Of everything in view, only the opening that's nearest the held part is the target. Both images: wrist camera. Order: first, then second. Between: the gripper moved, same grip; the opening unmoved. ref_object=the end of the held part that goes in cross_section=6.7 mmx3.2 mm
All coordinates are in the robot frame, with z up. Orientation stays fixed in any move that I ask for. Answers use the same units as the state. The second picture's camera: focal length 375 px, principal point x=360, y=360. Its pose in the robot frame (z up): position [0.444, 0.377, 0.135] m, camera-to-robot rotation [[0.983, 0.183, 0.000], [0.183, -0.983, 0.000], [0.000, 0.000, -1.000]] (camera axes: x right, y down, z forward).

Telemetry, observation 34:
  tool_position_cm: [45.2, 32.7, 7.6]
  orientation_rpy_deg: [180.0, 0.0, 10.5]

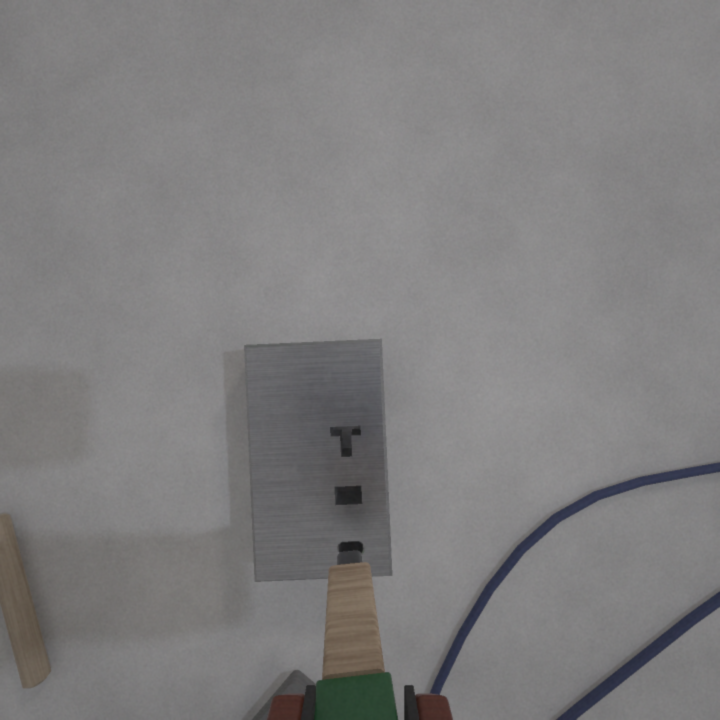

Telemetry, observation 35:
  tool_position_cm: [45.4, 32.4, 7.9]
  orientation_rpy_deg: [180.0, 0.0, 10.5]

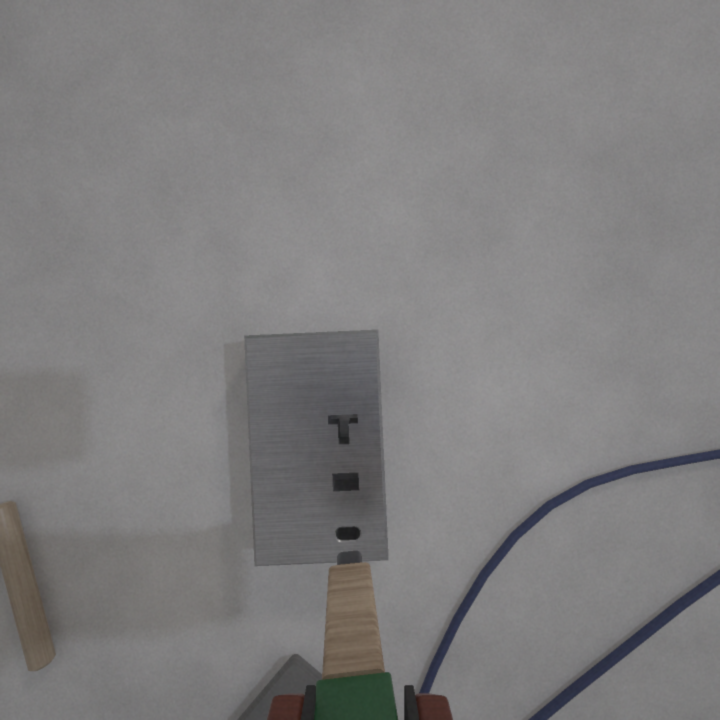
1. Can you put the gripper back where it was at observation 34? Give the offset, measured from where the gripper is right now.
[-0.2, 0.3, -0.3]
